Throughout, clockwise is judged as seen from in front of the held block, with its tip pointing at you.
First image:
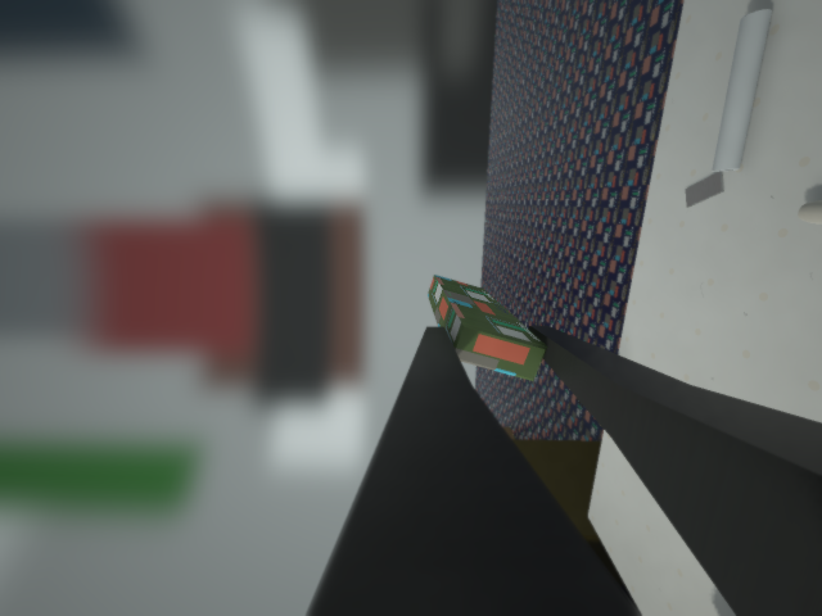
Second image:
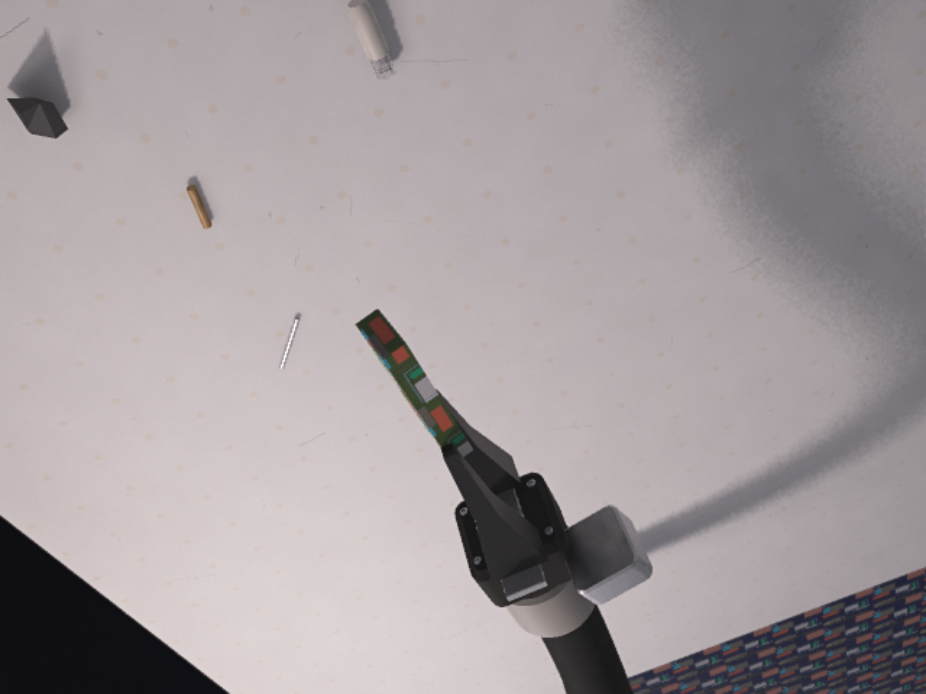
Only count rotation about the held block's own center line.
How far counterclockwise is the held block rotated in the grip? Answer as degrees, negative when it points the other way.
17
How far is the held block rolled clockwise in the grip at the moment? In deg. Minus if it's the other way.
-17
